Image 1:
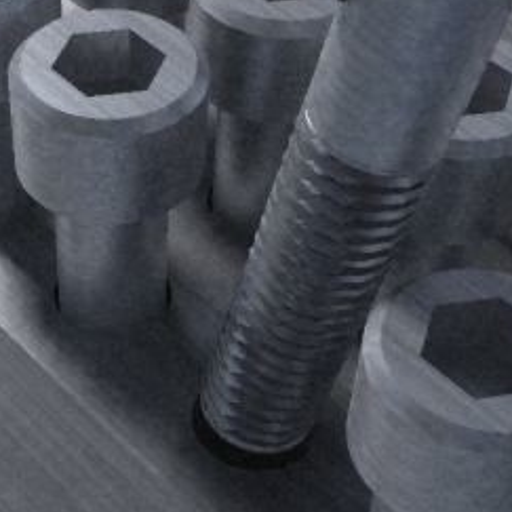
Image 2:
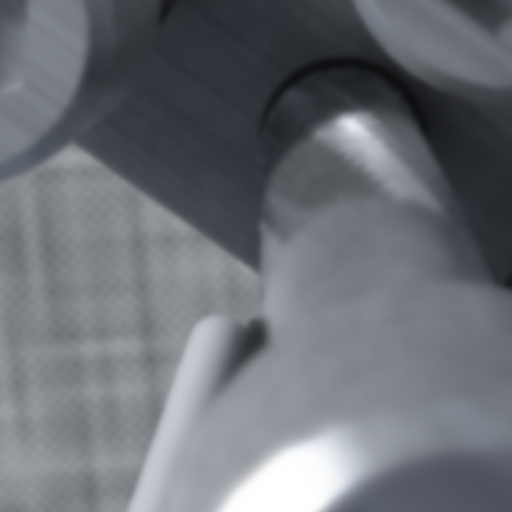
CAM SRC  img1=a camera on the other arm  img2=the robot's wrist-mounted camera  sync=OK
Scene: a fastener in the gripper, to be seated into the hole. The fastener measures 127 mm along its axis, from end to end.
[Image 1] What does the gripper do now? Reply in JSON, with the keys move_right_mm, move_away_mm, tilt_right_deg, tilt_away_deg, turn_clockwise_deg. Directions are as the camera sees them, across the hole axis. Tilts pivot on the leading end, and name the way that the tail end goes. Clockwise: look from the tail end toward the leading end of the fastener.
{"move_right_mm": 0.0, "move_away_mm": 0.0, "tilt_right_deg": -10, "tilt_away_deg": 1, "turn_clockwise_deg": 0}
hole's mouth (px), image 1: [255, 418]
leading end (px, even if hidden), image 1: [256, 406]
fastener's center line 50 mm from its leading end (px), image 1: [344, 196]
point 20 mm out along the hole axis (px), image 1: [263, 340]
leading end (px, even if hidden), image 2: [340, 146]
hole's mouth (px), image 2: [344, 141]
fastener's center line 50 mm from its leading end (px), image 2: [367, 261]
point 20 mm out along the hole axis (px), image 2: [321, 180]
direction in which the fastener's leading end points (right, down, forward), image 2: [-0.18, -0.11, 0.98]
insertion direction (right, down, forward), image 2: [0.00, -0.12, 0.99]
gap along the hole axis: 0.0032 m
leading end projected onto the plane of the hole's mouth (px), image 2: [344, 140]
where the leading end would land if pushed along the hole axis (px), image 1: [255, 418]
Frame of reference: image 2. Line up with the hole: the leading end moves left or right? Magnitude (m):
0.0000 m
